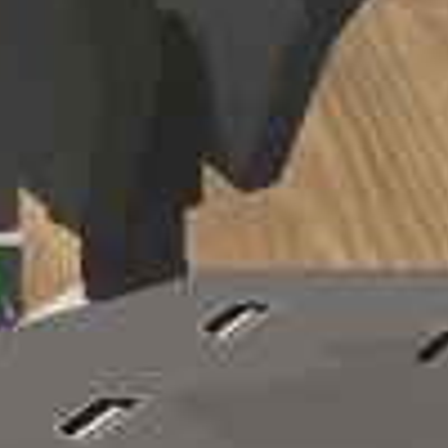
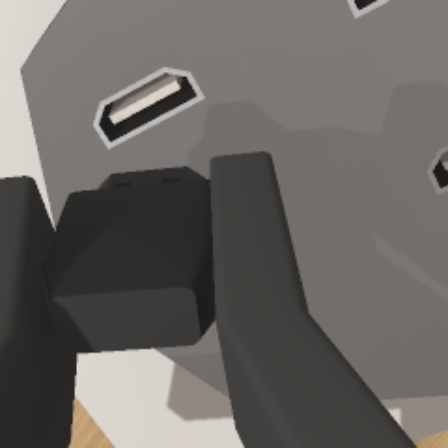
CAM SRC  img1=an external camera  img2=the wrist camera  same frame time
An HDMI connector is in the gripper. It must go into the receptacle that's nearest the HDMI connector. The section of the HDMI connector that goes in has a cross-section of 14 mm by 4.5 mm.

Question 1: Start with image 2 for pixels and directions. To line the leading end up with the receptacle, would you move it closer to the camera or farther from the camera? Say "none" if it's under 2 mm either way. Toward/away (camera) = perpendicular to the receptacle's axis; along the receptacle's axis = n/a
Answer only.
Closer
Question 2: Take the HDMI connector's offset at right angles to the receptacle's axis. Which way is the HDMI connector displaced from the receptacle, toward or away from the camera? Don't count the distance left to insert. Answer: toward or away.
away
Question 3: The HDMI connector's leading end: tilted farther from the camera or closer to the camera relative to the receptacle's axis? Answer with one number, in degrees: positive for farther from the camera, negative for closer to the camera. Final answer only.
1
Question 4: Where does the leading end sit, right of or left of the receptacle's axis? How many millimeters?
Right, 3.1 mm
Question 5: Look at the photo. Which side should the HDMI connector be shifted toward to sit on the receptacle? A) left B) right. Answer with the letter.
A
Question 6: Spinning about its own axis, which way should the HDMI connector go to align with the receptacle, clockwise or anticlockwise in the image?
It should go anticlockwise.
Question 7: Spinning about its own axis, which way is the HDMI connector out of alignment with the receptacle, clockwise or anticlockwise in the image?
It's out clockwise.
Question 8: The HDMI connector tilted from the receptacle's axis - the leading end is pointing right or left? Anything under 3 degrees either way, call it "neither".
neither
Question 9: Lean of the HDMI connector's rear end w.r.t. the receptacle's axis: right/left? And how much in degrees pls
Left, 1 degree
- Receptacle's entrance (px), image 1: (97,415)
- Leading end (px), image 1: (130,286)
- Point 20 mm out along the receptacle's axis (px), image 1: (92,257)
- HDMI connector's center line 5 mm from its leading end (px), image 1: (128,246)
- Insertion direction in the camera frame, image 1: [0.00, 0.94, 0.34]
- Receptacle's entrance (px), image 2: (144,104)
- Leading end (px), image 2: (151,185)
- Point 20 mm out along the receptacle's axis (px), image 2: (131,160)
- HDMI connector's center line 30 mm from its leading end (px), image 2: (127,308)
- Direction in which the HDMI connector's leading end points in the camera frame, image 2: [0.06, -0.50, 0.86]
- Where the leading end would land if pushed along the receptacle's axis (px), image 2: (160,135)
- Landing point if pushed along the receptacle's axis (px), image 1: (134,422)
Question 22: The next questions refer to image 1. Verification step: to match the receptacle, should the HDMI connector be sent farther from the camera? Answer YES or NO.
YES
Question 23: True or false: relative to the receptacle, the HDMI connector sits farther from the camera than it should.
False
